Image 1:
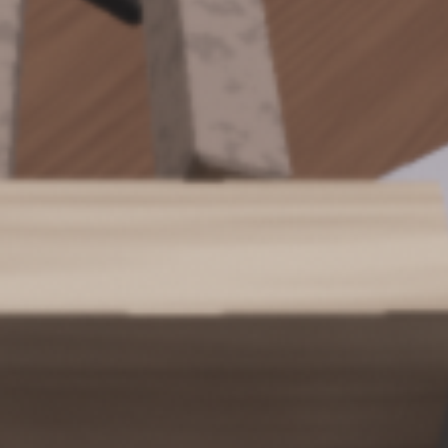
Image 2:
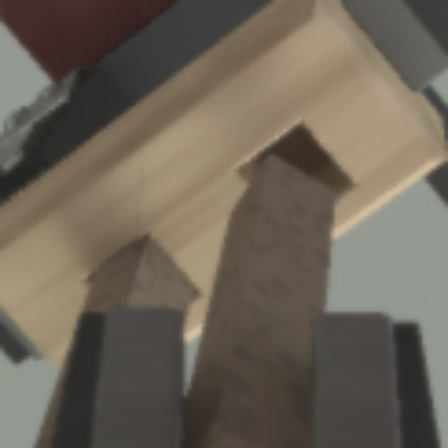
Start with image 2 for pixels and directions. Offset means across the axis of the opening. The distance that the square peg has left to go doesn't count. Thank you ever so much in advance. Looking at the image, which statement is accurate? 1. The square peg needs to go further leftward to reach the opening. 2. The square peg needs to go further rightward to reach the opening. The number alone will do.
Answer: 2

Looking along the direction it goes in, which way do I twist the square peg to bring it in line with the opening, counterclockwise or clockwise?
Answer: Twist it 20° clockwise.

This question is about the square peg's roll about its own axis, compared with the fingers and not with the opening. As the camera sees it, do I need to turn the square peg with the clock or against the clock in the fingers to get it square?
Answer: against
